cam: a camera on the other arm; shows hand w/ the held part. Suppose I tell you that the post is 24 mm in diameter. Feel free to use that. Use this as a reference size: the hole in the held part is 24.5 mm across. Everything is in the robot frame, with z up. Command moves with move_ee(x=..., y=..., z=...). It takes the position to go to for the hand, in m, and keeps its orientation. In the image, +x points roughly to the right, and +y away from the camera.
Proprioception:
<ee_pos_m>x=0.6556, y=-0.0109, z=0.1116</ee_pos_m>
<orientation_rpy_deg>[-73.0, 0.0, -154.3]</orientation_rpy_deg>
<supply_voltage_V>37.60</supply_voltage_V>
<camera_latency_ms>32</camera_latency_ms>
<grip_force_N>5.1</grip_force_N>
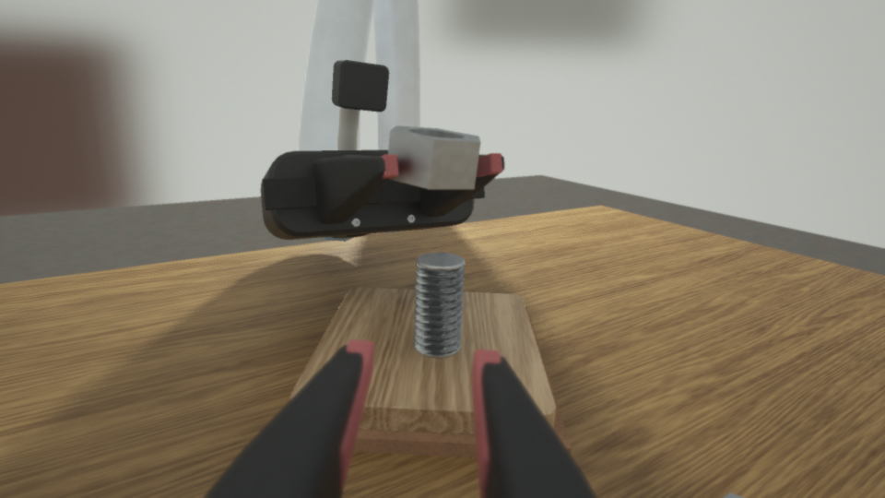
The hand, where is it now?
x=0.6556, y=-0.0109, z=0.1116
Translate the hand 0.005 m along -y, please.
move_ee(x=0.6556, y=-0.0159, z=0.1116)
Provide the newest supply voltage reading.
37.60 V
